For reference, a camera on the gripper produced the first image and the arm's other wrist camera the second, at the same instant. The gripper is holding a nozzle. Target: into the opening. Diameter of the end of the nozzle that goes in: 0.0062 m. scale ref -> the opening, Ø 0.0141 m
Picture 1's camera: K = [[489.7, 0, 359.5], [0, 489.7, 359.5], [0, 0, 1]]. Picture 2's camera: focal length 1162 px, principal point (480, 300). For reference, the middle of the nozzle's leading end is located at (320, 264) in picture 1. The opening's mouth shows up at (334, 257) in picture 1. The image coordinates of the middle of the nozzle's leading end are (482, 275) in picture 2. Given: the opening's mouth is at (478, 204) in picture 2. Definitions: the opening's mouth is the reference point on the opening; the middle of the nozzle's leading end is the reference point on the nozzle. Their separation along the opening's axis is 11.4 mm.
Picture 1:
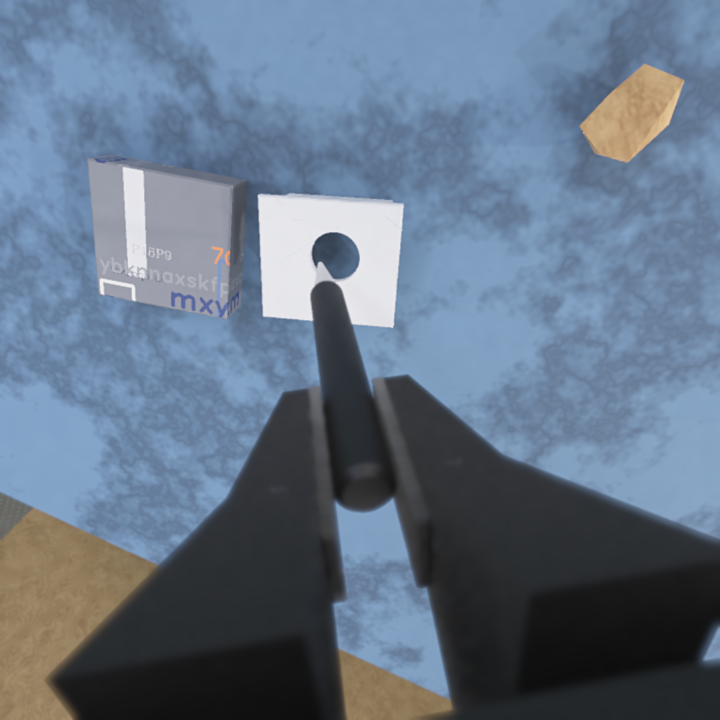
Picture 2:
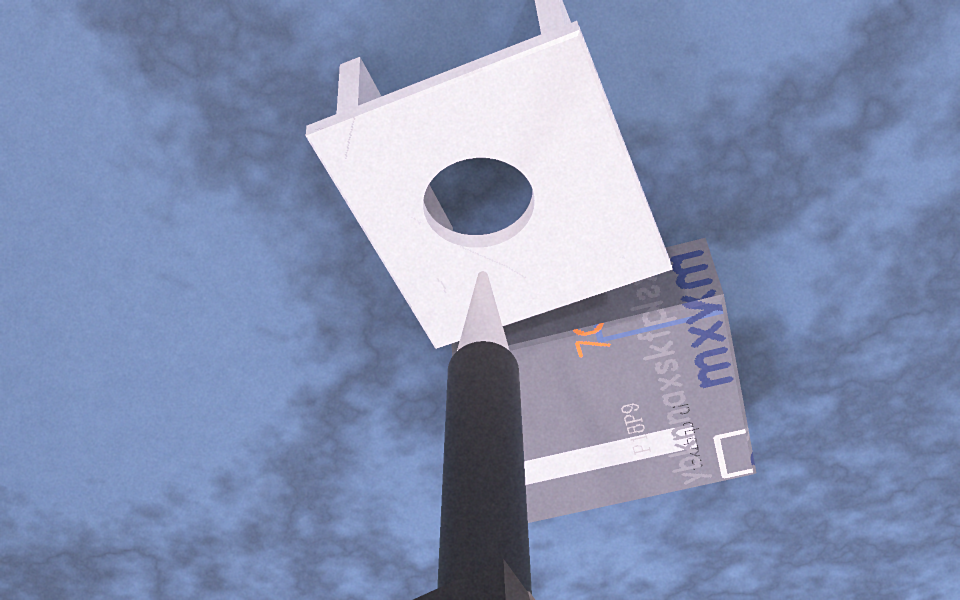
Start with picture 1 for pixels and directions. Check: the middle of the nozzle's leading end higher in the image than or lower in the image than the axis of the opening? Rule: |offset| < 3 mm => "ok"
ok

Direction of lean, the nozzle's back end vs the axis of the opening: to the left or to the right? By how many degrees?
13.8° right

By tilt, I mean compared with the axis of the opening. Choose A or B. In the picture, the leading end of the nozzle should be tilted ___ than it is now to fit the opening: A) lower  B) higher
A

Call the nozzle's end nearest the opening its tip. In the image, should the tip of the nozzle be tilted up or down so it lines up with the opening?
down

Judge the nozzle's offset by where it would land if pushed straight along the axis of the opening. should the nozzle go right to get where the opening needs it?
yes

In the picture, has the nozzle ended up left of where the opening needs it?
Yes

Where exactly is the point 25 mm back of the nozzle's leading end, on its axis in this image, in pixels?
(327, 301)

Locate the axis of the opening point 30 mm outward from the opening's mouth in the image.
(314, 291)

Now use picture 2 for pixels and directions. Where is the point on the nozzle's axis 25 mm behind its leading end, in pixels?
(483, 386)

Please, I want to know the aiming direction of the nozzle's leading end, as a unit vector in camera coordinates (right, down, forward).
[0.00, -0.47, 0.89]

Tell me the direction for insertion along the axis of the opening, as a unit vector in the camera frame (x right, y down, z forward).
[-0.06, -0.66, 0.75]

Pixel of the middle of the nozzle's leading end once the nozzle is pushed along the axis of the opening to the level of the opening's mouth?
(477, 217)

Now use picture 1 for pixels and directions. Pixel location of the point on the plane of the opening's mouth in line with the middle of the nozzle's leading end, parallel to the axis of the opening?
(327, 253)

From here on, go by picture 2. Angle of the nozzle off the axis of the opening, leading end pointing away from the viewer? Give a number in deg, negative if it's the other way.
+14.0
